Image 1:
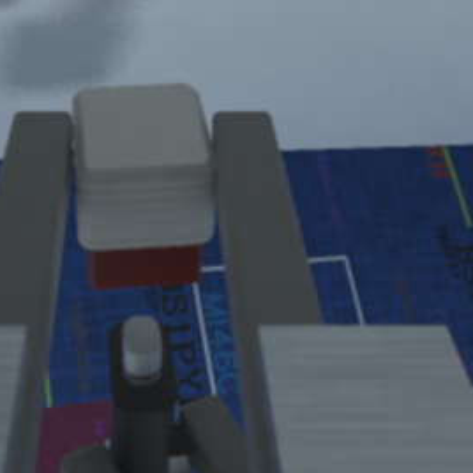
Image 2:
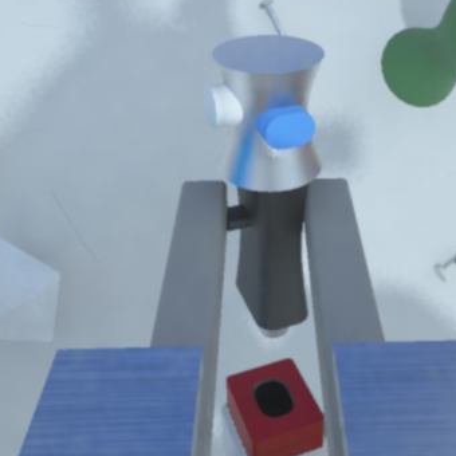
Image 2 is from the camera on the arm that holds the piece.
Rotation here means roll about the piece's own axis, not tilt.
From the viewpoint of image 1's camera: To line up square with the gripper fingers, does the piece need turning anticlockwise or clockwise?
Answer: Anticlockwise
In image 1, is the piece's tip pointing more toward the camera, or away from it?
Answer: Toward
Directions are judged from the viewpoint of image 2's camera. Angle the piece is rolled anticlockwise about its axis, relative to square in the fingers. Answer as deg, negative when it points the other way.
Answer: +20.2
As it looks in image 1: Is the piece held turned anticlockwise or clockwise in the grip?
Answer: Clockwise
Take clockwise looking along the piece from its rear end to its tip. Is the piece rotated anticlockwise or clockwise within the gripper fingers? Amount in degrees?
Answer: 20.2° anticlockwise
